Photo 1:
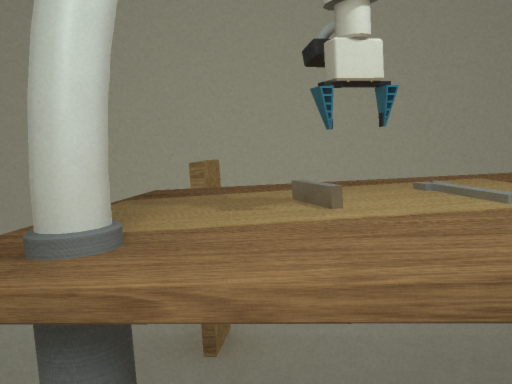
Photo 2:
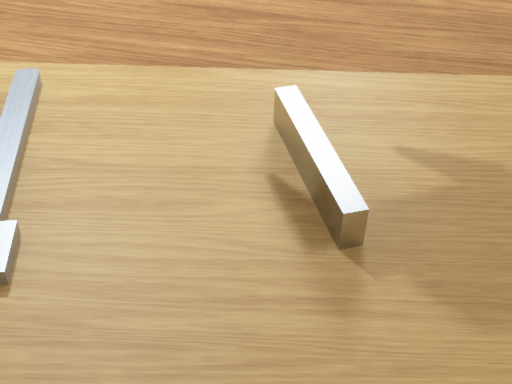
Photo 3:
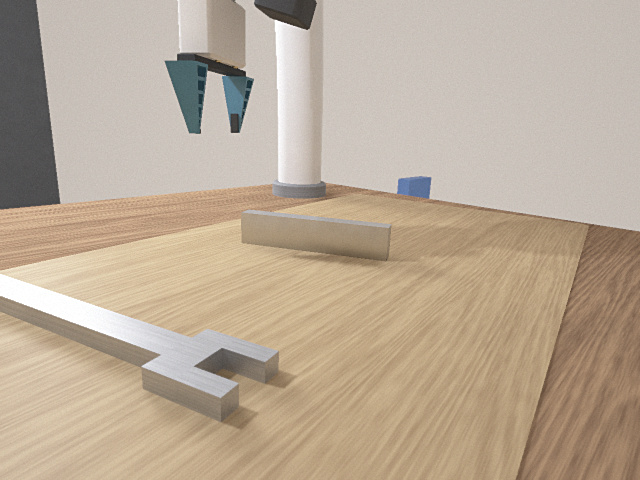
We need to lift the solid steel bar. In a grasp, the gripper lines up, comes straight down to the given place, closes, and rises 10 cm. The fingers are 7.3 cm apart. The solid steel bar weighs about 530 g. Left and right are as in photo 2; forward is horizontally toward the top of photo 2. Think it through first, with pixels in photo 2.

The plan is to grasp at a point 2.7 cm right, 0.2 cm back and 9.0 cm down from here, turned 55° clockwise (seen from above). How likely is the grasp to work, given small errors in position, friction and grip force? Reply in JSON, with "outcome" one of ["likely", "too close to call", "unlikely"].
Open fingertips: (244, 88) and (325, 120)
Their height above the table: 1.2 cm
Way in: clear.
The fingers overlap it by 1.8 cm from their tips.
They only catch its edge, so the first finger pushes it aside.
Answer: {"outcome": "unlikely"}
